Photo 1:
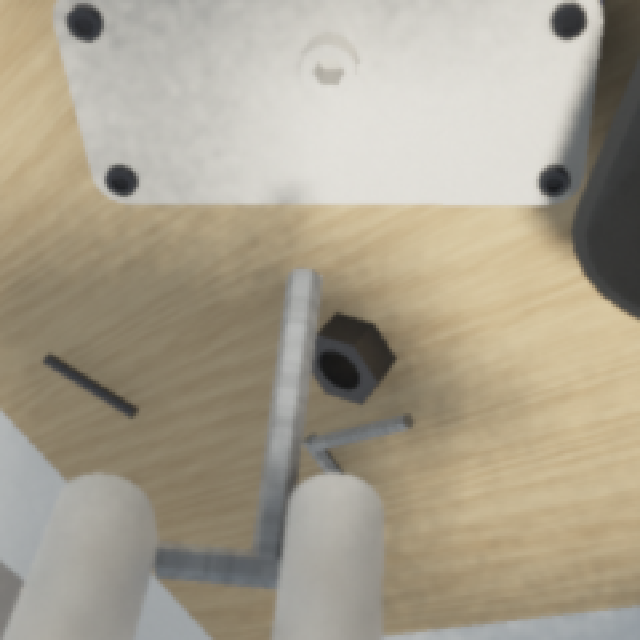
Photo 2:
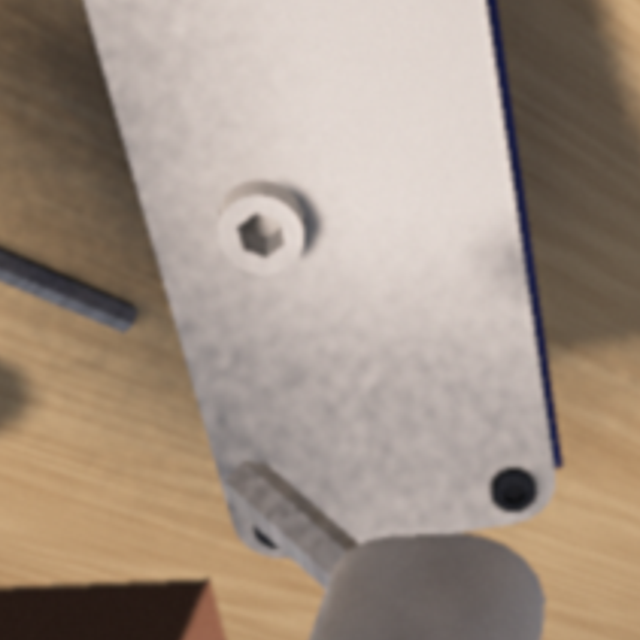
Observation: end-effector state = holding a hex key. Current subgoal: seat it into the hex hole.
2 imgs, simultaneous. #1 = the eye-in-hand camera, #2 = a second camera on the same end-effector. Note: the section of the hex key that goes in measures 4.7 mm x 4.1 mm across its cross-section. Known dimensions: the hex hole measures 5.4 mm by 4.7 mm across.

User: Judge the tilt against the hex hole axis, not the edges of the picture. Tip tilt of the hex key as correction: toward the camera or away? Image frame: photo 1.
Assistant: As correction, the tip should be tilted 30° away from the camera.
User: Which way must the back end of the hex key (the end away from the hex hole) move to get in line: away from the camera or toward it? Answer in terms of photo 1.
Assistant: Toward it
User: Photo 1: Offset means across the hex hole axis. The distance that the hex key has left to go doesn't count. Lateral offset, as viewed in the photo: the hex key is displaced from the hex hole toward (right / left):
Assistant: Right
